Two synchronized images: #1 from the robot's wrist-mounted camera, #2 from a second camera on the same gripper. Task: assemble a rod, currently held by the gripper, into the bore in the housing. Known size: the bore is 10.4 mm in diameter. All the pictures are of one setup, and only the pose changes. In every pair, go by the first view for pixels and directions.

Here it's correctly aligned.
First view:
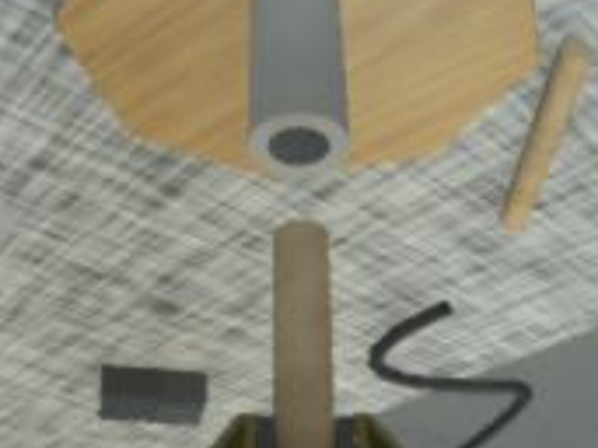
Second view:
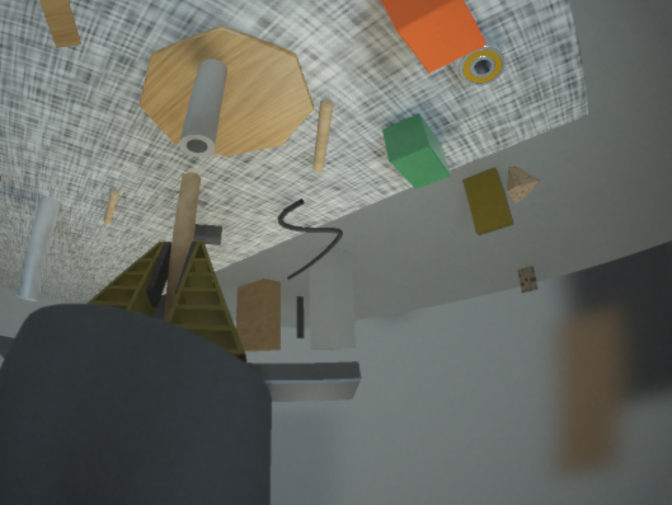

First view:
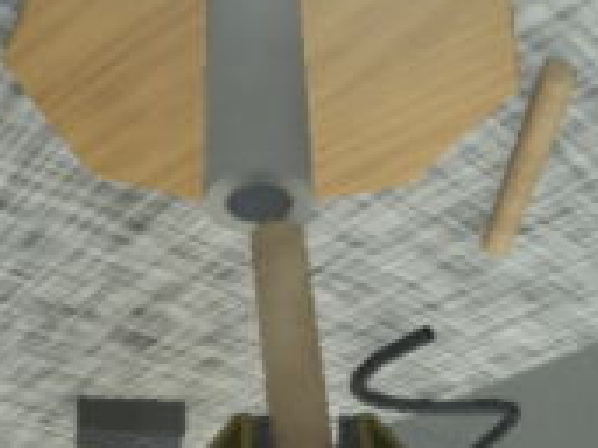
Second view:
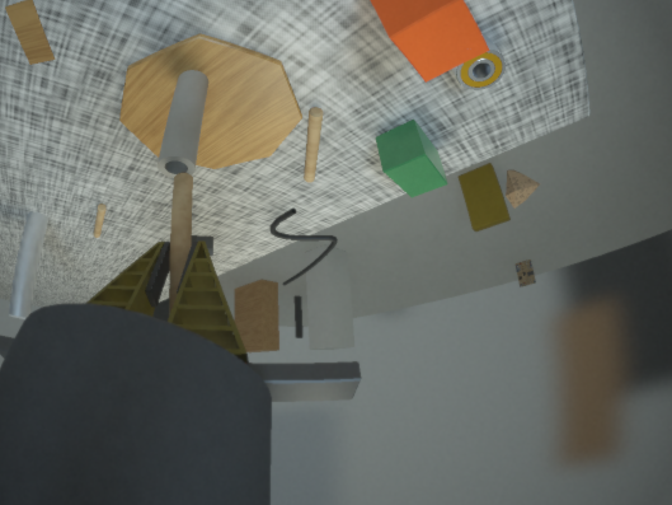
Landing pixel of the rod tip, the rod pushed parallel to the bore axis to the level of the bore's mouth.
[276, 218]

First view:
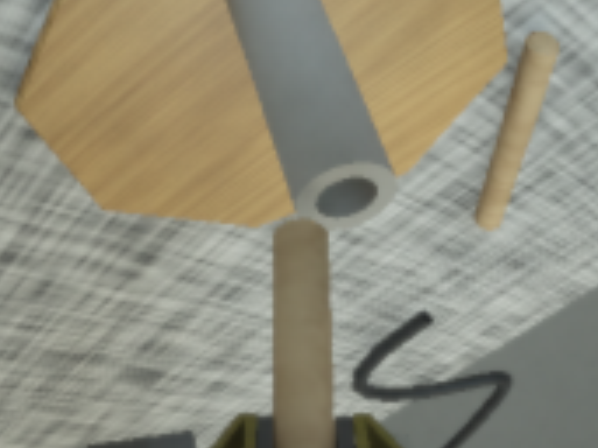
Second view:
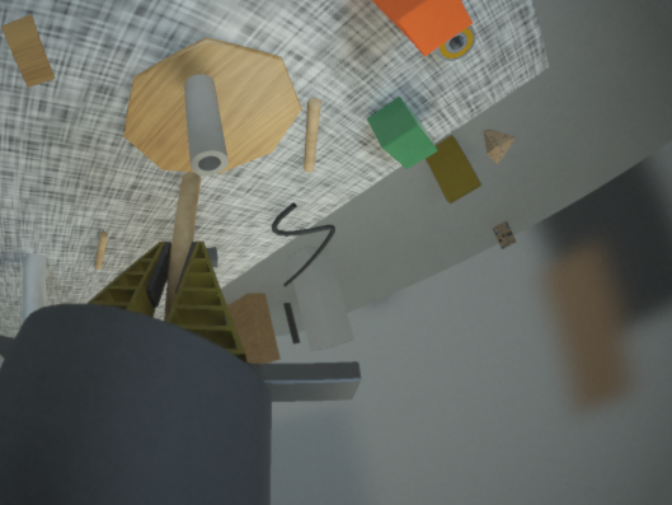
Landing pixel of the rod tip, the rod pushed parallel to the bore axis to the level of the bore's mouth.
[294, 209]

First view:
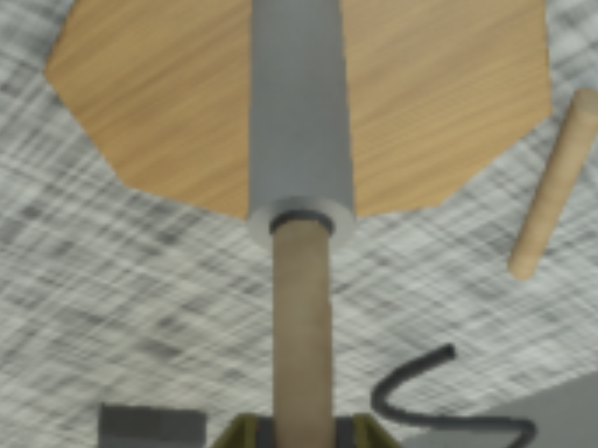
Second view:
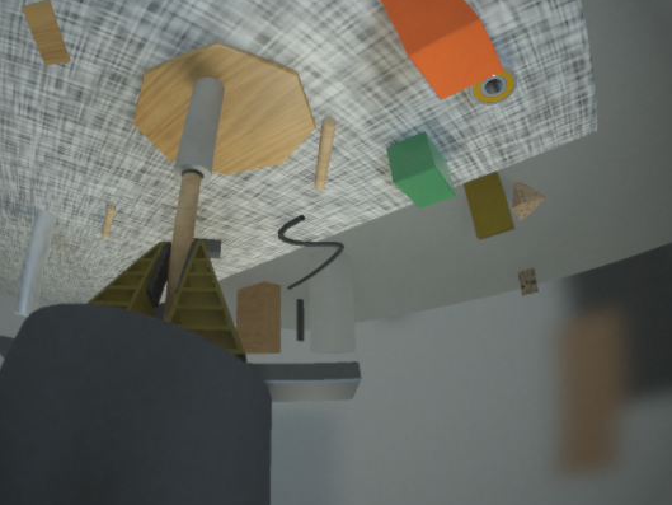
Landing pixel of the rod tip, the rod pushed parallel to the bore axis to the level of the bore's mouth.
[301, 228]

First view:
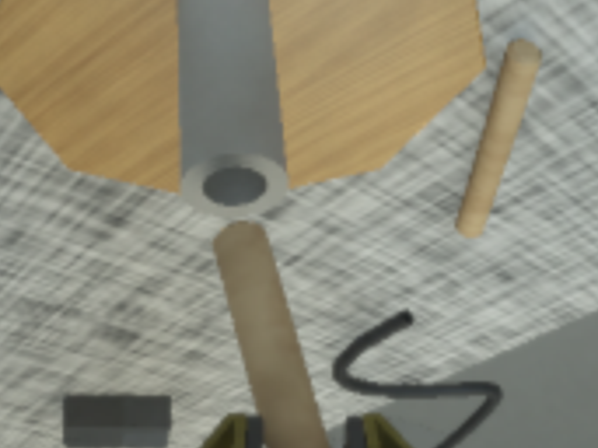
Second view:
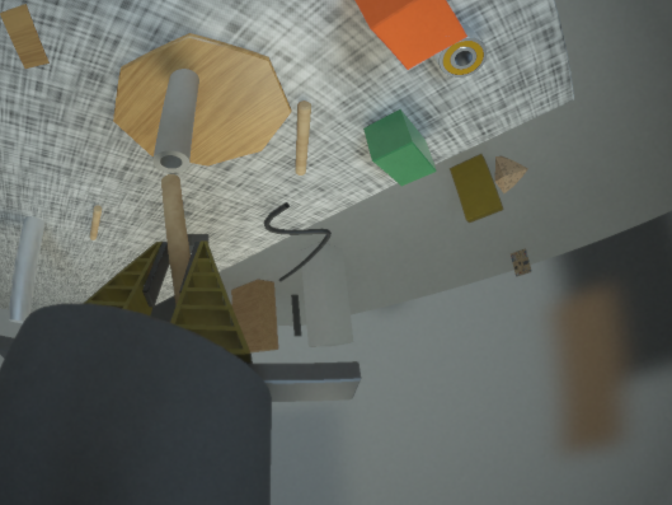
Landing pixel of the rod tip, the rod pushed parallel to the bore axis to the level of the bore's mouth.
[234, 193]
